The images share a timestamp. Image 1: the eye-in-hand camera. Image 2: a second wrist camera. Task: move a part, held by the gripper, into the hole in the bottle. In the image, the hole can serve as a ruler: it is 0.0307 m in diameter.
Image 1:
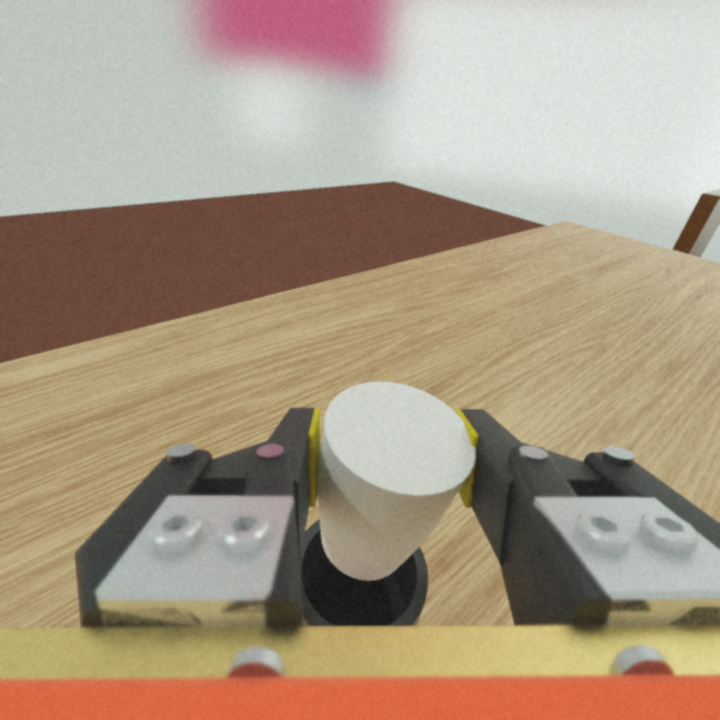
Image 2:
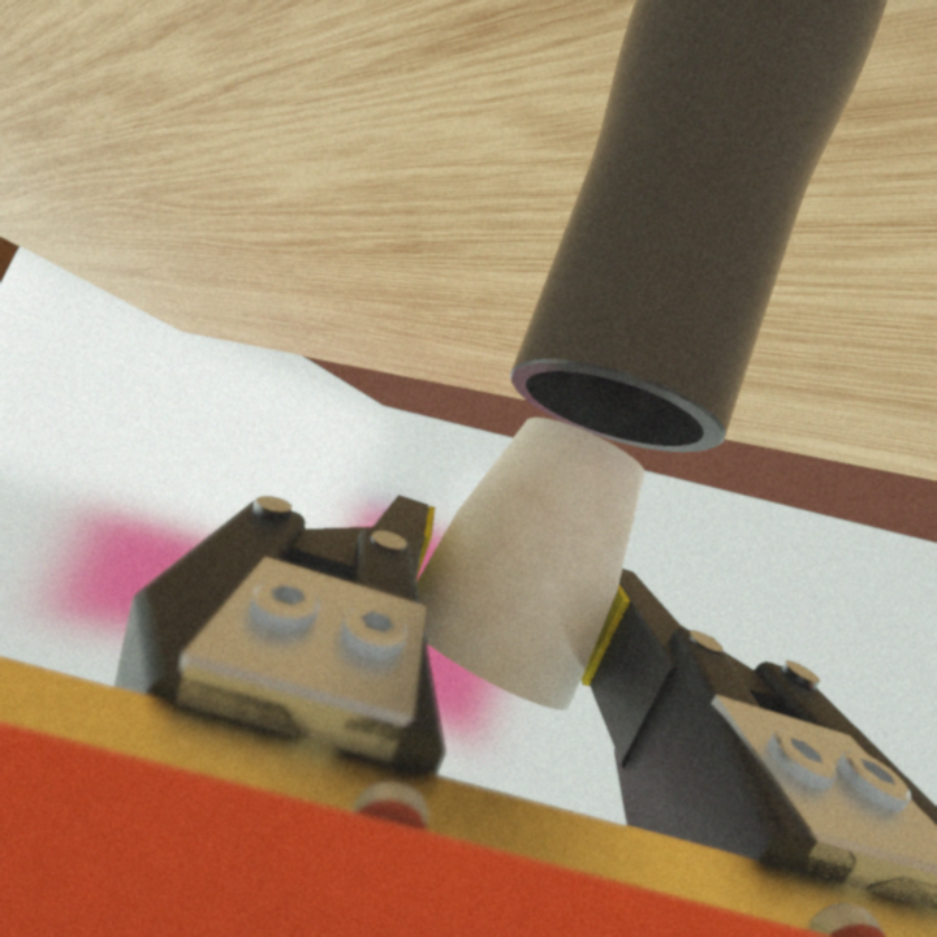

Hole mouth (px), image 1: (359, 567)
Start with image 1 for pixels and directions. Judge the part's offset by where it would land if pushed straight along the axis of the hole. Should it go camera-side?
Yes.
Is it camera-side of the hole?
No.
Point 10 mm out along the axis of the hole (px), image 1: (362, 546)
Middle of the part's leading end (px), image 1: (364, 536)
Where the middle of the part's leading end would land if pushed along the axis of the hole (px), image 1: (362, 550)
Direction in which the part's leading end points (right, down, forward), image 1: [-0.19, 0.81, 0.56]
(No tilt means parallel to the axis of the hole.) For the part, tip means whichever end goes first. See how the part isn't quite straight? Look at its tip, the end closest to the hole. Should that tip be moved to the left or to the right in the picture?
Right
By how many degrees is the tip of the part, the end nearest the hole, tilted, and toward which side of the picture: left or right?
6° to the left
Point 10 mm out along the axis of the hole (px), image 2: (590, 466)
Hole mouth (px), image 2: (609, 412)
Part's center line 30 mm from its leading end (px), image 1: (389, 460)
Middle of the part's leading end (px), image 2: (583, 449)
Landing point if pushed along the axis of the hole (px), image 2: (595, 414)
